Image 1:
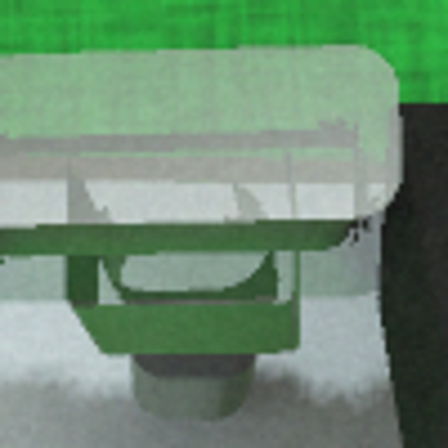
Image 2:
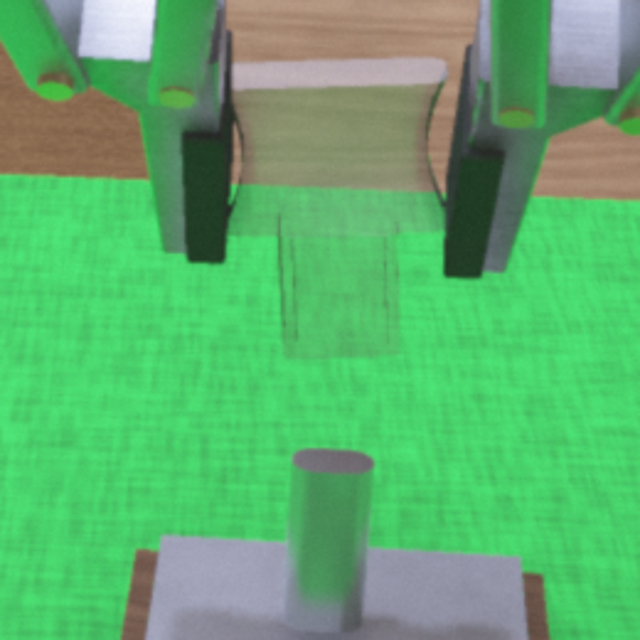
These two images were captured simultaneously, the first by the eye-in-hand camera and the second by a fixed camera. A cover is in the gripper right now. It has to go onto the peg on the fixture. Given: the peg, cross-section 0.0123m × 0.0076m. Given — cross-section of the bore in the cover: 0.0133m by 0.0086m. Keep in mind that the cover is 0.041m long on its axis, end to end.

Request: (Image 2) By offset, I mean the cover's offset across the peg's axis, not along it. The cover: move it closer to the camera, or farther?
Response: Closer

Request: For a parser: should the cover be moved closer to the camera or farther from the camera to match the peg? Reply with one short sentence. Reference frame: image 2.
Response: It should be moved closer to the camera.

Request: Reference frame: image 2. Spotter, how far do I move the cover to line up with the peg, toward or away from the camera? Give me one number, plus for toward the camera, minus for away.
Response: +1.2 mm

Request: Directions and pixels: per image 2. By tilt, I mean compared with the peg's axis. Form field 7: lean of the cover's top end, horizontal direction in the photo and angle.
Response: Left, 5.6°

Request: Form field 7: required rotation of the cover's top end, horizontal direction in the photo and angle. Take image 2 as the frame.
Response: Right, 5.6°
